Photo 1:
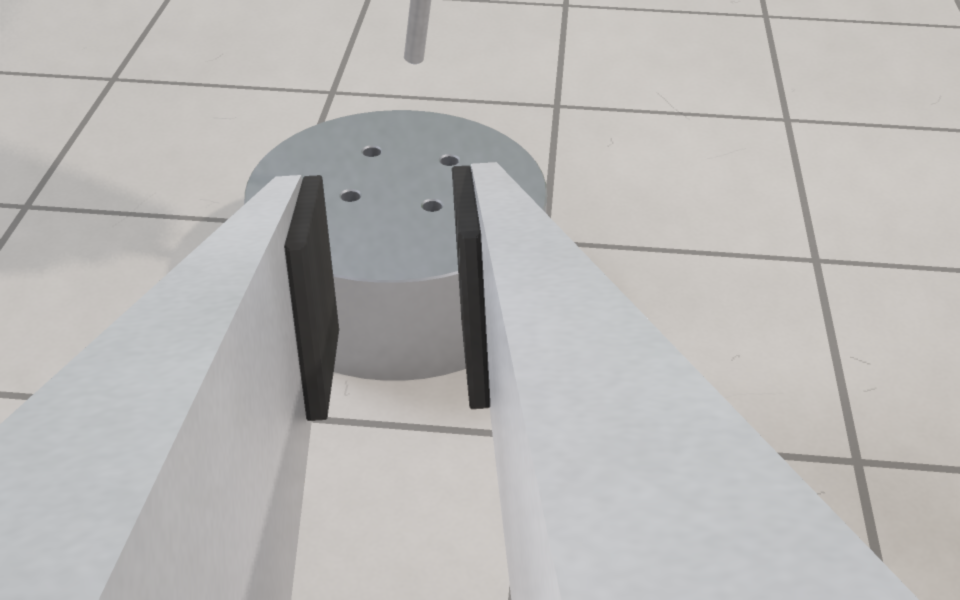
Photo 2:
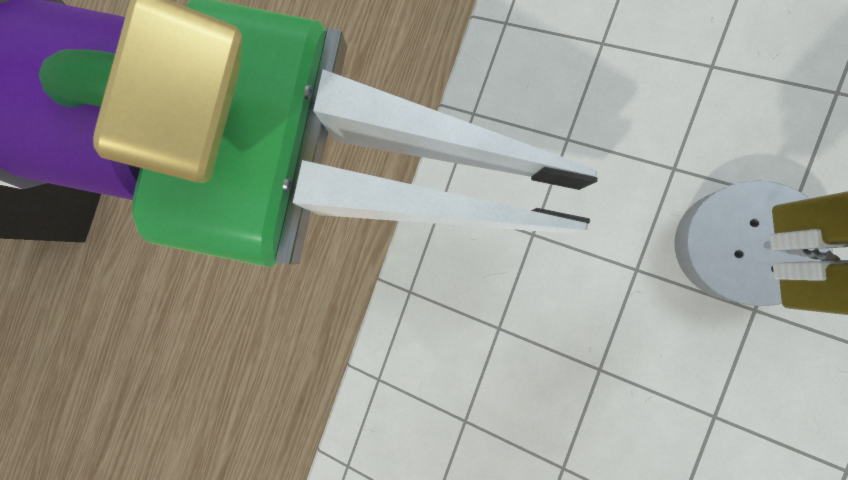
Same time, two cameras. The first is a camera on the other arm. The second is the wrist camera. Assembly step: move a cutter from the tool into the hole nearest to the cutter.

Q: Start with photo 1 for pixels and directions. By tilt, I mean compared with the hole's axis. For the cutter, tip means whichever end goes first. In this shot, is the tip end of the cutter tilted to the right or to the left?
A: It's tilted to the left.
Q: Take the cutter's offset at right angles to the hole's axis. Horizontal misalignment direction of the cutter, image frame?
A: left
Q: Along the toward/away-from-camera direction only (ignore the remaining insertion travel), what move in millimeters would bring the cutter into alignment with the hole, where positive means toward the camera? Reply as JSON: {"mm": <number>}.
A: {"mm": -1.0}
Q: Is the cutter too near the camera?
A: Yes
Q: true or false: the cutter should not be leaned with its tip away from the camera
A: true
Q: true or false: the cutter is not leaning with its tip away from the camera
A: false
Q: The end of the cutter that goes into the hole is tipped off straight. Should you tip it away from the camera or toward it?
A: toward
